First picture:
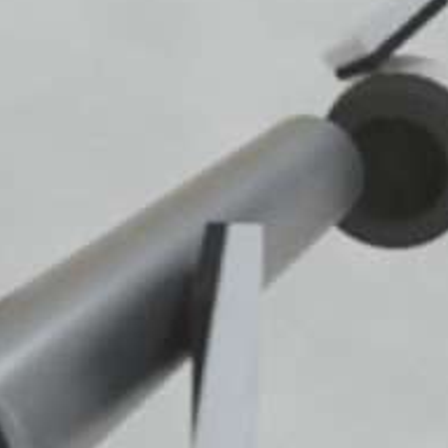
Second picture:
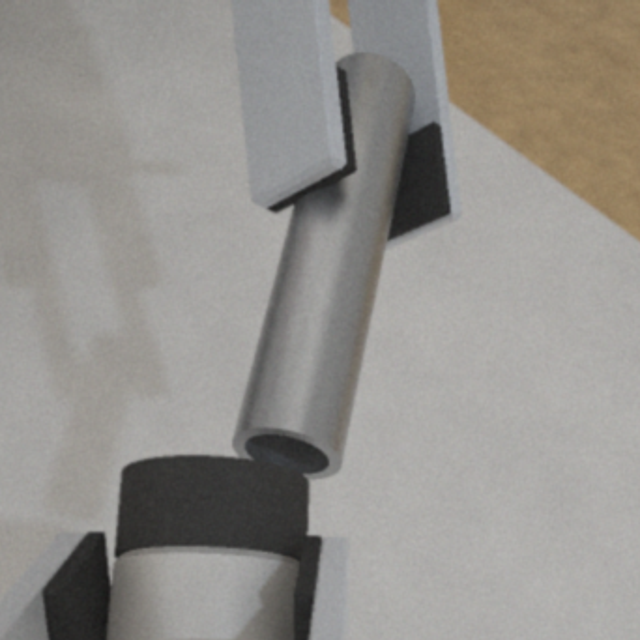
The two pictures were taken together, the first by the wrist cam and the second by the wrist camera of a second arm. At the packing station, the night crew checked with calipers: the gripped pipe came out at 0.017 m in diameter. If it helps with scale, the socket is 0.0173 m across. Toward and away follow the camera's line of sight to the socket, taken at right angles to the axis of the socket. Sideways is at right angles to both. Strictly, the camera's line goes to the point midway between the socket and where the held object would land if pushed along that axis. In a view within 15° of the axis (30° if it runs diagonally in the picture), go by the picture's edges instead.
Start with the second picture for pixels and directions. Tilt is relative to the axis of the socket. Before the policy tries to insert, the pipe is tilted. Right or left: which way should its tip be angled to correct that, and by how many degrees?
Right, 10 degrees
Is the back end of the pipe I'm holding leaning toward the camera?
No.
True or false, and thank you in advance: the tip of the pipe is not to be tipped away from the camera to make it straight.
False
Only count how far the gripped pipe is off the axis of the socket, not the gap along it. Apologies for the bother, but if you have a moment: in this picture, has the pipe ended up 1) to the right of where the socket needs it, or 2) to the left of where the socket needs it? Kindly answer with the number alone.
1
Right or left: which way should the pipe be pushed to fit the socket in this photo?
It should be pushed to the left.
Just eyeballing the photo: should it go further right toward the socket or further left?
It should go further left.
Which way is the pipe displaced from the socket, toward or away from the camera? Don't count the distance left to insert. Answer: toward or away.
away
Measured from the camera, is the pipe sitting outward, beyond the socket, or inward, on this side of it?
Outward
